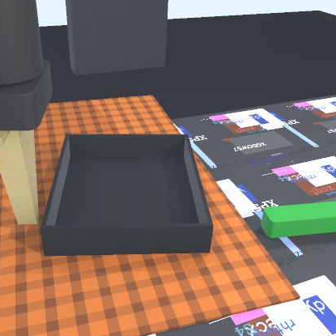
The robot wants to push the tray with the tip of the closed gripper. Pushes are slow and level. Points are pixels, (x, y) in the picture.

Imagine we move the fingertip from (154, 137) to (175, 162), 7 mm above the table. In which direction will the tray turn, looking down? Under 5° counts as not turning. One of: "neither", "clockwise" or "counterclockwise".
clockwise
